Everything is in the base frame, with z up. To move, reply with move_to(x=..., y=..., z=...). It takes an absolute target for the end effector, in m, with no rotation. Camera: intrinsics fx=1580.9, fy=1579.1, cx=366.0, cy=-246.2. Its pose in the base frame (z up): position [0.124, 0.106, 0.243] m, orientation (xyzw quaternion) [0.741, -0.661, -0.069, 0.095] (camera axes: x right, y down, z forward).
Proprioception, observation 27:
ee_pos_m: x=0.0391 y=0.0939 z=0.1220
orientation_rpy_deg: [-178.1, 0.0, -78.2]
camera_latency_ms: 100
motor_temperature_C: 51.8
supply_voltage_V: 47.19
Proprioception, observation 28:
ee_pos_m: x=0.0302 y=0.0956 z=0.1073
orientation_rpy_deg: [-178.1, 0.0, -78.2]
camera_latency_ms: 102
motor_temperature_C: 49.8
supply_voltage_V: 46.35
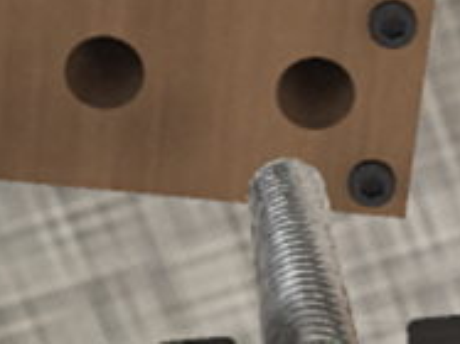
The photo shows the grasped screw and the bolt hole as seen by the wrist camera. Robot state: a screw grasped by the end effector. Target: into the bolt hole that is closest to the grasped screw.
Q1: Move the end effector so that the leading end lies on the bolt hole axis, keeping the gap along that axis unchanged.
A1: move_to(x=0.0326, y=0.0924, z=0.1073)
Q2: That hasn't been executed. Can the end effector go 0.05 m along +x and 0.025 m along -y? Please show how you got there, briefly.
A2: Now at x=0.0302 y=0.0956 z=0.1073
Move by x=0.0500 y=-0.0250 z=0.0000
x: 0.0302 + 0.0500 = 0.0802
y: 0.0956 - 0.0250 = 0.0706
z: 0.1073 + 0.0000 = 0.1073
So: move_to(x=0.0802, y=0.0706, z=0.1073)
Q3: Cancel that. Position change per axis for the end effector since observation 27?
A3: x=-0.0089 y=0.0017 z=-0.0147
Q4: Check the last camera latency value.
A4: 102 ms
